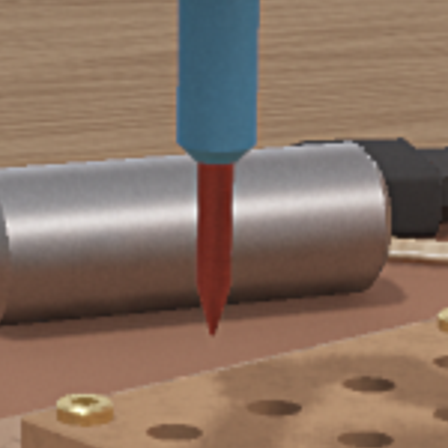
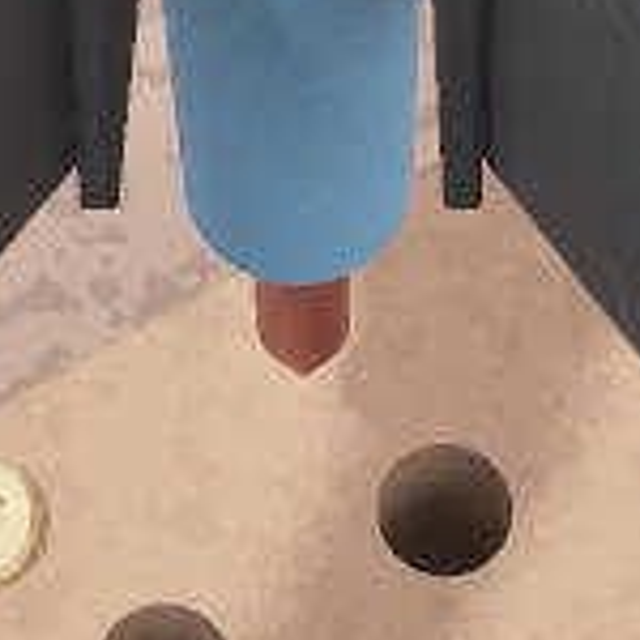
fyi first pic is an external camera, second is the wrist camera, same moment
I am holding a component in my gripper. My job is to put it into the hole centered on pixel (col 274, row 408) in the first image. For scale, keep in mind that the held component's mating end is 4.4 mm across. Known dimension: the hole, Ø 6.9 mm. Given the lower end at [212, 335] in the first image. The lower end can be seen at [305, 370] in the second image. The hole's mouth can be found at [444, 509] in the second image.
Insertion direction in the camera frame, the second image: [0.01, 0.48, 0.88]
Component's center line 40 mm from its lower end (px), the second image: [292, 6]
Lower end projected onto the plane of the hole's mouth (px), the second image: [306, 425]
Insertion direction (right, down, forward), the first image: [-0.03, 0.93, 0.36]
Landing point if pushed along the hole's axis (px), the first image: [211, 399]
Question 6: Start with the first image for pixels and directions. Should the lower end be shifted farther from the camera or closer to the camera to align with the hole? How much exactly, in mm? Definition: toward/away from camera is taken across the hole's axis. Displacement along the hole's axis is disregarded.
Closer, 2.8 mm
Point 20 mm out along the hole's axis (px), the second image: [457, 375]
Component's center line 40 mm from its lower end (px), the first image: [218, 8]
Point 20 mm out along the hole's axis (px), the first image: [278, 248]
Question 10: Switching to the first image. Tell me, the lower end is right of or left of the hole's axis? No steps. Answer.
Left
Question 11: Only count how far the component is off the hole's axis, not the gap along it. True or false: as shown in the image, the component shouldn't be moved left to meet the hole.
True
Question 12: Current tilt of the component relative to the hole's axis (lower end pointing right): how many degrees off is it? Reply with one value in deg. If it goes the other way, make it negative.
0
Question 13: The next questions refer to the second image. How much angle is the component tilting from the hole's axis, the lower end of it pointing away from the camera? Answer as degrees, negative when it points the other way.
0
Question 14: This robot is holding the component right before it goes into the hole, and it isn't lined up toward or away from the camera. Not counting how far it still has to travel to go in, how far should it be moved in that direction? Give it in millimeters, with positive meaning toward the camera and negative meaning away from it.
+4.2 mm
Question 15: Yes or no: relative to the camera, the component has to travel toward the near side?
Yes
